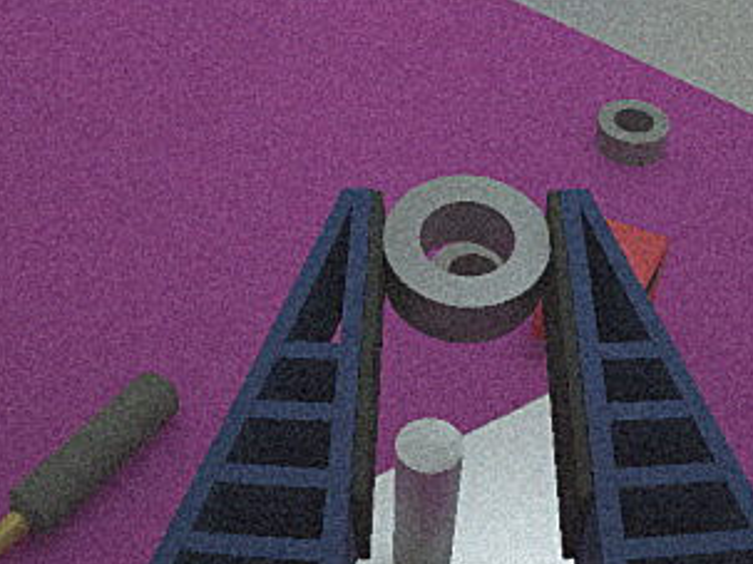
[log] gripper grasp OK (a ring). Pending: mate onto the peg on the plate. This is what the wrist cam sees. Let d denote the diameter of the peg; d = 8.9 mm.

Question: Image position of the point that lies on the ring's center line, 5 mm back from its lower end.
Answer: (465,251)
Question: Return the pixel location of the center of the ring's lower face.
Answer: (462,277)
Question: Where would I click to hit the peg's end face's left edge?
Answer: (395,442)
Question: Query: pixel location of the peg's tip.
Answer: (429,445)
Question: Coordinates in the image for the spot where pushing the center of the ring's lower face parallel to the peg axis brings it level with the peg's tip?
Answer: (450,422)
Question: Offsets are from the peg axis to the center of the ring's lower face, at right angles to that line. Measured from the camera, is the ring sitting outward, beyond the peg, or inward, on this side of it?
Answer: Outward
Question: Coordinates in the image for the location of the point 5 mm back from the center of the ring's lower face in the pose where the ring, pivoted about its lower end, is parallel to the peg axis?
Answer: (465,246)
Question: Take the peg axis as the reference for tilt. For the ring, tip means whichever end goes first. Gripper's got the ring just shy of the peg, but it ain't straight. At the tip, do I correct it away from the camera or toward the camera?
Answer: Toward
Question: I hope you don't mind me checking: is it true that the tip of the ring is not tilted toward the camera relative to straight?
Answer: Yes
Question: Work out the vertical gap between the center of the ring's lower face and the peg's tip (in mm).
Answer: 28.4 mm
